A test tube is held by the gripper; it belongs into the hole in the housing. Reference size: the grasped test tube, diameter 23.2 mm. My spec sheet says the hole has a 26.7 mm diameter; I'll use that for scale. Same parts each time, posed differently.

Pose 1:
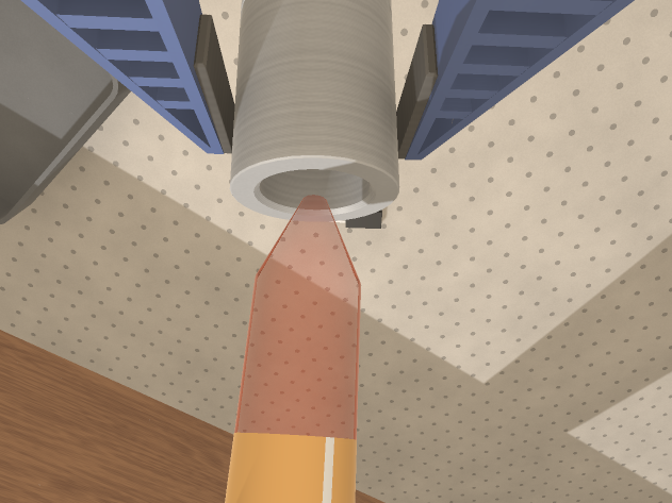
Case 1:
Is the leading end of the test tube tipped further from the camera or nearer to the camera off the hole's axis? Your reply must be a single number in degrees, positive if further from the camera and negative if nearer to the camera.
9
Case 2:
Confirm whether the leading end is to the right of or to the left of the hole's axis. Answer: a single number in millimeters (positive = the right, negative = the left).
-0.1
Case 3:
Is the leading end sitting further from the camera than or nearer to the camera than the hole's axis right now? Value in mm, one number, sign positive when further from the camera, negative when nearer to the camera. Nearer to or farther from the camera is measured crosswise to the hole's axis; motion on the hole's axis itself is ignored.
-0.8
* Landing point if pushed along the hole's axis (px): (314, 194)
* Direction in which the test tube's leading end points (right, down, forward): [0.05, -0.91, 0.41]

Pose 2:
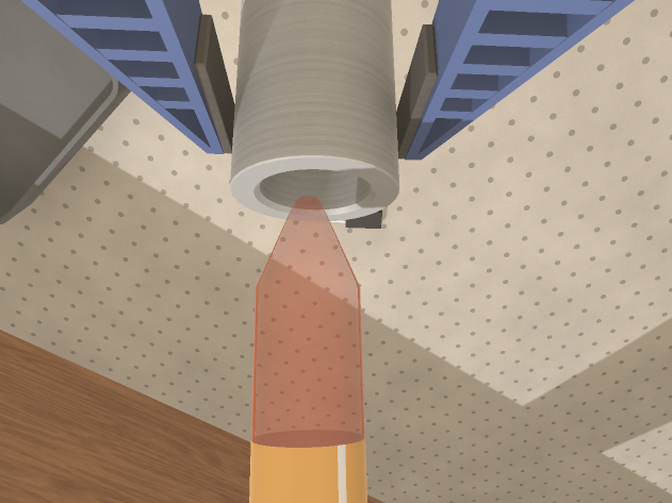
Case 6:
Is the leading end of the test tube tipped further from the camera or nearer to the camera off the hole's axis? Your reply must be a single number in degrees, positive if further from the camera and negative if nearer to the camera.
-1
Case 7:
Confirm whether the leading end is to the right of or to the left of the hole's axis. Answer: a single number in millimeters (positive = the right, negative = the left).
-1.7
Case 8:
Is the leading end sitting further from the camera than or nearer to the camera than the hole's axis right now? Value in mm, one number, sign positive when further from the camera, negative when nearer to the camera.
-2.2
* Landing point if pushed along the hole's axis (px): (307, 191)
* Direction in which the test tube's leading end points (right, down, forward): [-0.02, -0.97, 0.25]

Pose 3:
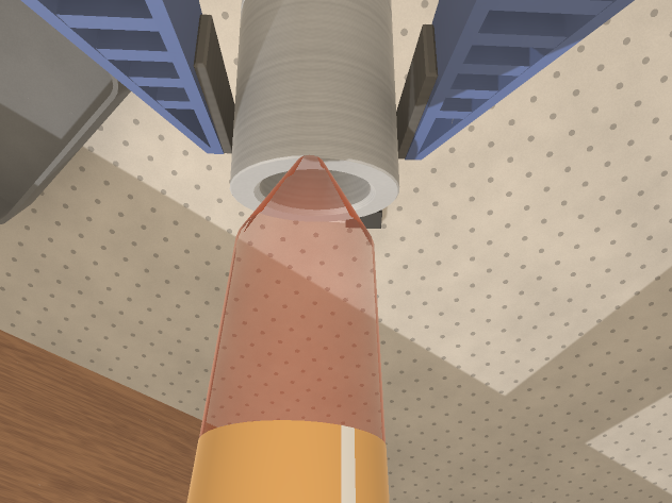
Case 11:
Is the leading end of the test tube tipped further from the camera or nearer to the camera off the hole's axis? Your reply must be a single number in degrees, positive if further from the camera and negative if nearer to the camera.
22
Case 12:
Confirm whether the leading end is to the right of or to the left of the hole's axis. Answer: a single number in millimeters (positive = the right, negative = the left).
-1.1
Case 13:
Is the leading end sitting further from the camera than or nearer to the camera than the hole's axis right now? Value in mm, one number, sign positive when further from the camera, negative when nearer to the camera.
-20.5
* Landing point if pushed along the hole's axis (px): (310, 156)
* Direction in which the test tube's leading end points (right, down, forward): [0.01, -0.79, 0.61]

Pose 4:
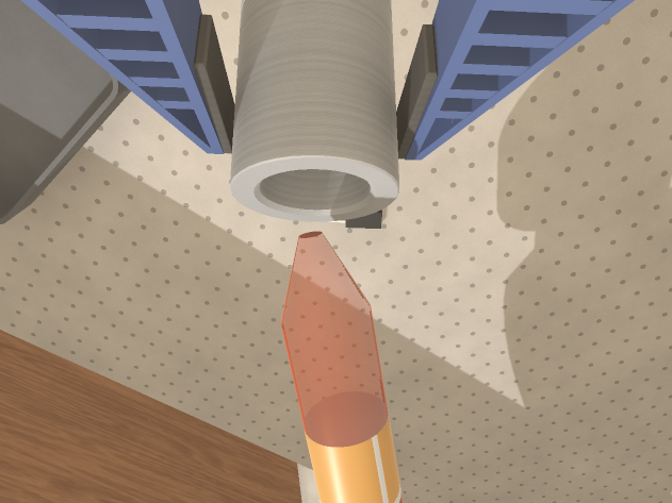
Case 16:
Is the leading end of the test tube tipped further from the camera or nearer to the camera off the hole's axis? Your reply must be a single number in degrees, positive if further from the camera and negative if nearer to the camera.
-31
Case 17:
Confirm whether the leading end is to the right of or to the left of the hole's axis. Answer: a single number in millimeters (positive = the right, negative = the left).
-1.1
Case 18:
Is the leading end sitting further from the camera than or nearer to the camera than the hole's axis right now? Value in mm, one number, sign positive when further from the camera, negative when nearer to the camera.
2.7
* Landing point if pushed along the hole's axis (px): (310, 199)
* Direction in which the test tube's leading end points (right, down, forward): [-0.17, -0.95, -0.27]

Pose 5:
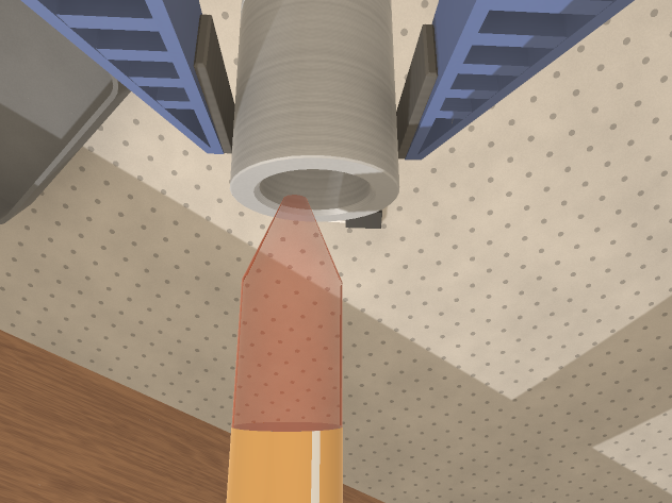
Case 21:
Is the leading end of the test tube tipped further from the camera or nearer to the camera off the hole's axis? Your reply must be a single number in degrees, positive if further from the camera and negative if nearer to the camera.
1
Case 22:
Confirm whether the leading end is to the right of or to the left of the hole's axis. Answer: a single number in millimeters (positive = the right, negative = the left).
-4.8
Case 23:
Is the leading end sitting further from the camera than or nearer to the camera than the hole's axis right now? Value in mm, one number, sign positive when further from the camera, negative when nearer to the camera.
2.3
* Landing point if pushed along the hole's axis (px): (295, 198)
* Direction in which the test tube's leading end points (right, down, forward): [0.01, -0.96, 0.29]

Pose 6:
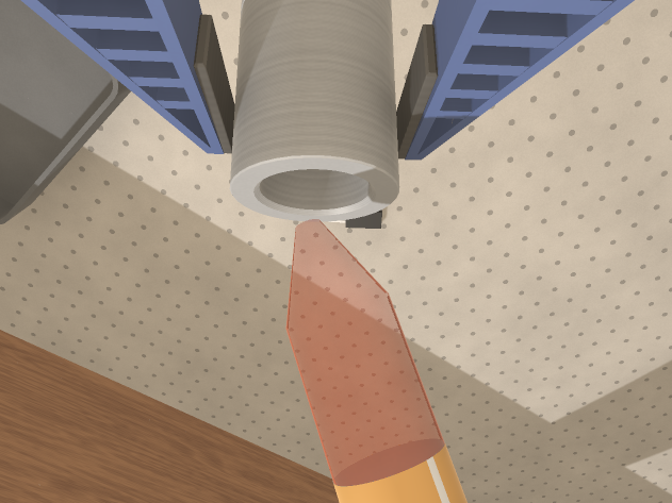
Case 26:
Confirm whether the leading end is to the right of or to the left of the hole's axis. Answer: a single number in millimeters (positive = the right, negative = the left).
-1.6
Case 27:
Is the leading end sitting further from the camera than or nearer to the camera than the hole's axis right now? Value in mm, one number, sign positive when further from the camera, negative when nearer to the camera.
-4.4
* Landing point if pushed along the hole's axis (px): (308, 188)
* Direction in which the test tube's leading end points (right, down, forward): [-0.32, -0.91, 0.25]

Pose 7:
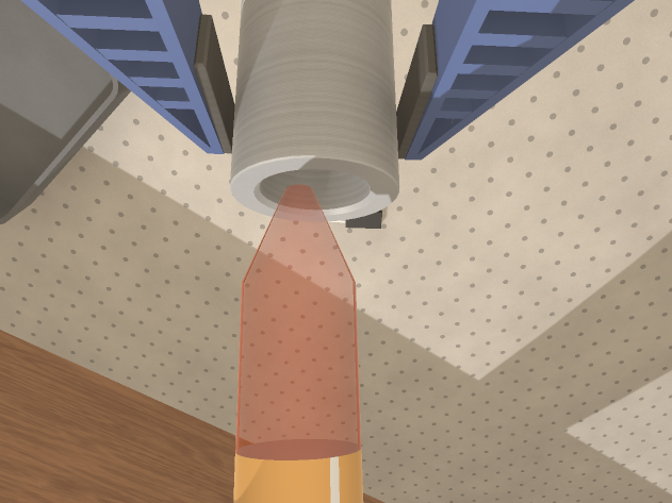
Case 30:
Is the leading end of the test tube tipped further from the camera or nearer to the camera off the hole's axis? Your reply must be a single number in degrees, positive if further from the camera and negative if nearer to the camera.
0
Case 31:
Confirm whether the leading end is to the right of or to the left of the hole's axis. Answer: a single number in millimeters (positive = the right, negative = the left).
-3.7
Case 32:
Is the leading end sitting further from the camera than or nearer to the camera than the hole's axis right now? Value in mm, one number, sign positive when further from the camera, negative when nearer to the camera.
-10.3
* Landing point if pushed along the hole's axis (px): (299, 177)
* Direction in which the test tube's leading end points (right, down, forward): [-0.02, -0.96, 0.26]

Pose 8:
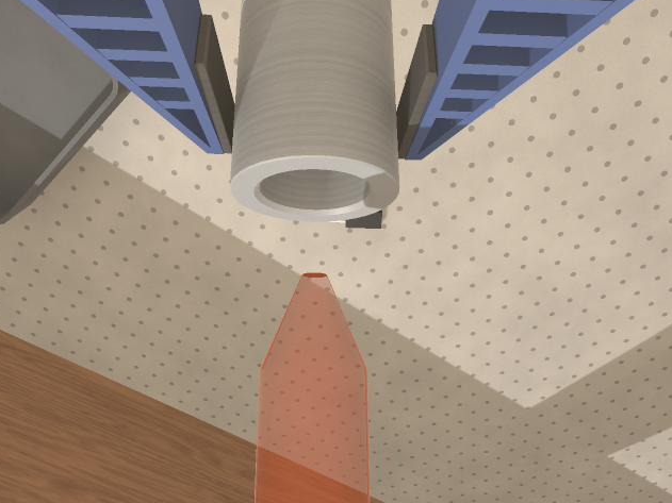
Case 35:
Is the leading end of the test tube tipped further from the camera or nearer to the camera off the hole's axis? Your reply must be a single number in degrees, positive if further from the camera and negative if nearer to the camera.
0
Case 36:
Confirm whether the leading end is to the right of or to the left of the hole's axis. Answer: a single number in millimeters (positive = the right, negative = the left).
0.0
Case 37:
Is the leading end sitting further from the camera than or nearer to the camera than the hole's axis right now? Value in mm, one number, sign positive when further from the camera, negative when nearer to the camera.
0.0
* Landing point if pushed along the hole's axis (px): (315, 195)
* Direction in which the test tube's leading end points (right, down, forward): [0.00, -0.96, 0.27]
